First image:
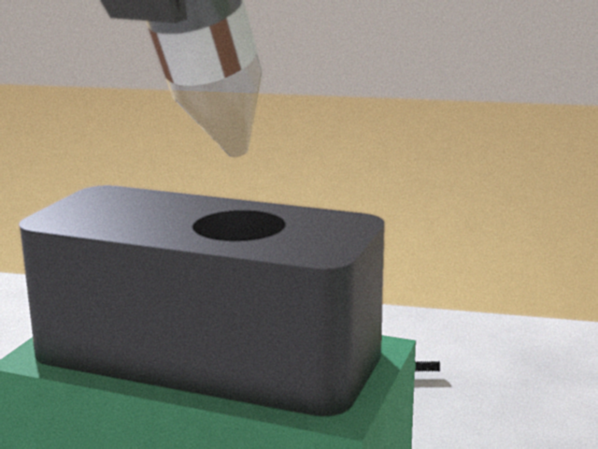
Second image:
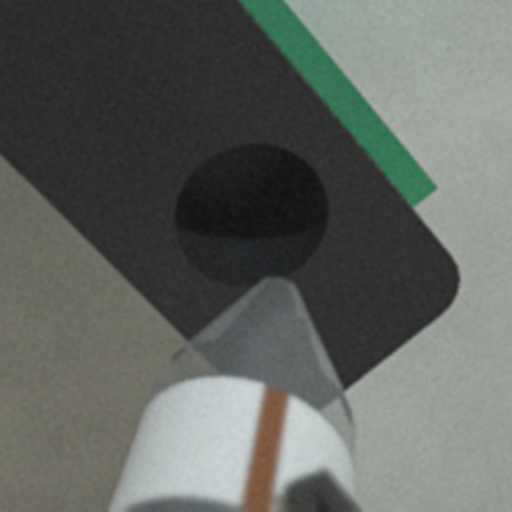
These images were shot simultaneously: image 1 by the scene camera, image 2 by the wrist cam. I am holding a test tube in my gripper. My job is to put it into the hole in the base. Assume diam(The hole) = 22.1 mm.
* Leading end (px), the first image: [238, 151]
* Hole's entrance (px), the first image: [239, 225]
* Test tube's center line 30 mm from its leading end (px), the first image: [201, 31]
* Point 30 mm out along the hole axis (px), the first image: [235, 98]
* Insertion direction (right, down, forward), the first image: [0.01, 0.94, 0.33]
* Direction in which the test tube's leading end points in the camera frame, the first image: [0.22, 0.78, 0.59]
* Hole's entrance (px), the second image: [252, 217]
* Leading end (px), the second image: [277, 294]
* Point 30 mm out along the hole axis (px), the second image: [301, 350]
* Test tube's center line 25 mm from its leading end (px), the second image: [238, 480]
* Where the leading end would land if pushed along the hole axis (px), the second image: [251, 222]
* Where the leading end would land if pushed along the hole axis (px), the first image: [240, 226]

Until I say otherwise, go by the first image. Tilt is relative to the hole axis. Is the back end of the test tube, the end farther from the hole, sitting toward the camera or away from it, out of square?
Toward the camera

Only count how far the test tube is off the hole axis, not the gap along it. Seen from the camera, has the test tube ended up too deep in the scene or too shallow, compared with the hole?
Too shallow

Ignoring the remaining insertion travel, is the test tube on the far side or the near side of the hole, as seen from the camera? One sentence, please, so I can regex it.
It is on the near side.

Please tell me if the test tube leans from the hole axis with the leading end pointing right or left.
Right

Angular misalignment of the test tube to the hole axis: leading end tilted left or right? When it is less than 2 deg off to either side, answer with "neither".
Right

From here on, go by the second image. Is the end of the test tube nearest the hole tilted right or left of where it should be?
right
